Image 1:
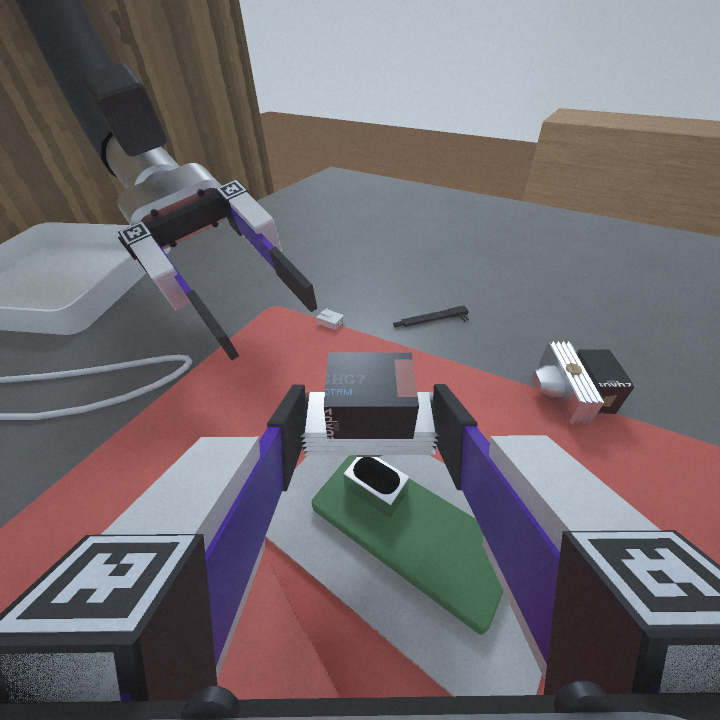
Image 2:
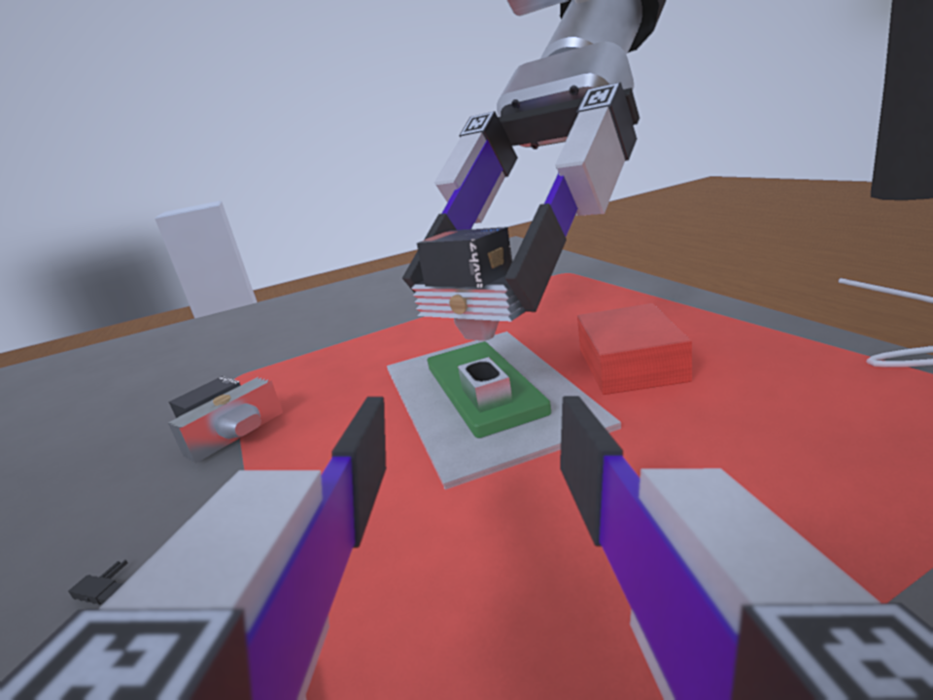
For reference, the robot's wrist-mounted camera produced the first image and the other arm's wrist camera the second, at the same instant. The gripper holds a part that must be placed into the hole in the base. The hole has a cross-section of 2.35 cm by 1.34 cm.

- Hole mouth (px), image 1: (376, 474)
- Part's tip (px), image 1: (368, 448)
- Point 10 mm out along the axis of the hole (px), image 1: (376, 463)
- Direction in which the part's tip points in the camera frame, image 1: [-0.01, 0.71, 0.71]
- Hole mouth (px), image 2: (482, 371)
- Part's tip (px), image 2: (479, 337)
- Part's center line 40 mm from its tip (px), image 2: (464, 252)
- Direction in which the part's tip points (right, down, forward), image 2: [0.17, 0.92, 0.36]
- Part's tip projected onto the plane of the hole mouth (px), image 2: (485, 373)
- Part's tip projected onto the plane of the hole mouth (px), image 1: (369, 471)
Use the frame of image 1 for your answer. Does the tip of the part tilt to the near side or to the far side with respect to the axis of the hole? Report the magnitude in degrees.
Far side, 2 degrees
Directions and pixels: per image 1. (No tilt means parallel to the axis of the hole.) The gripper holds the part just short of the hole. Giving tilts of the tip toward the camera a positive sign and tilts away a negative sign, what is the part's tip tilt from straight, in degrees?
-2°
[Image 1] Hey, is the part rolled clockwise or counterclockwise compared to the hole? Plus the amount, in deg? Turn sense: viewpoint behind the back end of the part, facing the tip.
Counterclockwise, 36 degrees
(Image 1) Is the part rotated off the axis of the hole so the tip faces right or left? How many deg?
Left, 2 degrees
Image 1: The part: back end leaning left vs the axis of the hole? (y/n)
No
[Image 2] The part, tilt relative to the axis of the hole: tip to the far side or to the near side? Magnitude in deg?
Near side, 3 degrees
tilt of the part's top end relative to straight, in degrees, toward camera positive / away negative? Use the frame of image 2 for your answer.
-3°
